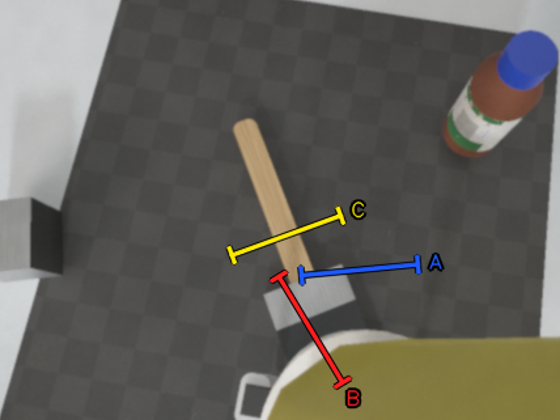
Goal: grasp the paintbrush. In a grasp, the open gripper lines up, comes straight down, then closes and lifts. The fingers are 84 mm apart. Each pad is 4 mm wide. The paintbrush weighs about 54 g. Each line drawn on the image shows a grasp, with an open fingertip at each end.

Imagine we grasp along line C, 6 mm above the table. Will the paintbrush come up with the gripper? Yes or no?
Yes
